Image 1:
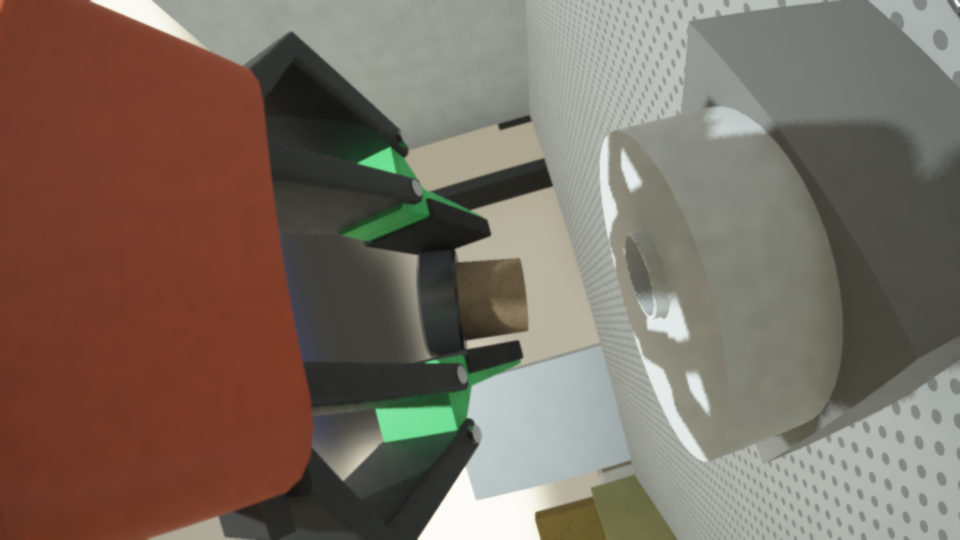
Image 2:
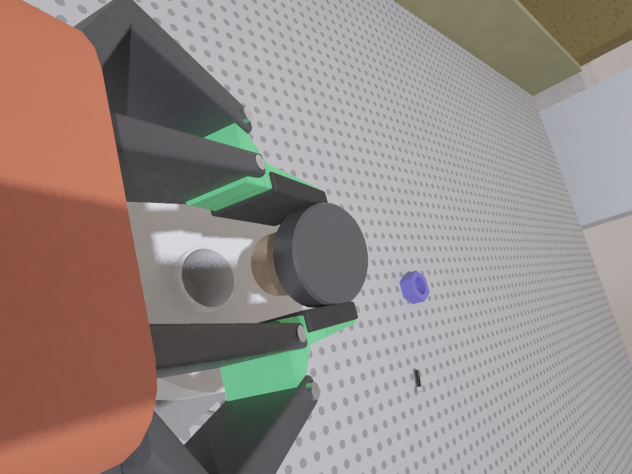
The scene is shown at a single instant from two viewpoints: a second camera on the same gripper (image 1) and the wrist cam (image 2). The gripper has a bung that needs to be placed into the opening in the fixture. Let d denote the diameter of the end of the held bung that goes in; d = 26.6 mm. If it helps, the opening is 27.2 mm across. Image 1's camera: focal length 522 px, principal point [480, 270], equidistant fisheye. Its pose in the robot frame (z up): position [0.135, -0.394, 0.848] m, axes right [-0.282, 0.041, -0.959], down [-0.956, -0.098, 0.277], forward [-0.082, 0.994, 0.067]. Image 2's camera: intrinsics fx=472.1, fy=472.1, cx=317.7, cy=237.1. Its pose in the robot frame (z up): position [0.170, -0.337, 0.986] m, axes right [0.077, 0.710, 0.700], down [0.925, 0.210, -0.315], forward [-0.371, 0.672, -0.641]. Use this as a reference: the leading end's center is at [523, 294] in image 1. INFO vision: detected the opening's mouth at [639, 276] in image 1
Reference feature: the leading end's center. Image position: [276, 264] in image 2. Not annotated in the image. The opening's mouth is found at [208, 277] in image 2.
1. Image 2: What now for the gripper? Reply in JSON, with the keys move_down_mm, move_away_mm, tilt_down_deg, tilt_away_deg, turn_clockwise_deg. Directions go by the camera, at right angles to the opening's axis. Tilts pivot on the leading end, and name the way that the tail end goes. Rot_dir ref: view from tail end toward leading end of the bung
{"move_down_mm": -7.0, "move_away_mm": -4.2, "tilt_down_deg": -7, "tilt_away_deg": 7, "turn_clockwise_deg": 0}
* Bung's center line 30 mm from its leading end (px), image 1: [436, 304]
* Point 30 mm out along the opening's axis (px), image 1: [553, 302]
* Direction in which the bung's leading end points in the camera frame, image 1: [0.99, -0.11, -0.01]
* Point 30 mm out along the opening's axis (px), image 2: [249, 258]
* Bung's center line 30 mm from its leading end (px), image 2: [327, 254]
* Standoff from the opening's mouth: 39 mm
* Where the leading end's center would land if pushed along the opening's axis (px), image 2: [222, 288]
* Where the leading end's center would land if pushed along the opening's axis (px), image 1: [630, 263]
